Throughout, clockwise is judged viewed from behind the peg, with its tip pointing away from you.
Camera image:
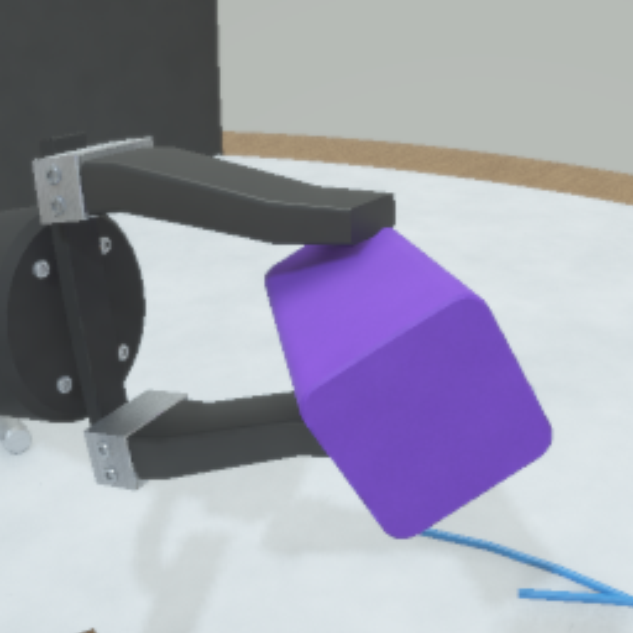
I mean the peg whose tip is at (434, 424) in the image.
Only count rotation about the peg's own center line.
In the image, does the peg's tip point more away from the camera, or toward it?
Toward
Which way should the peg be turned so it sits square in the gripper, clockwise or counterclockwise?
Counterclockwise
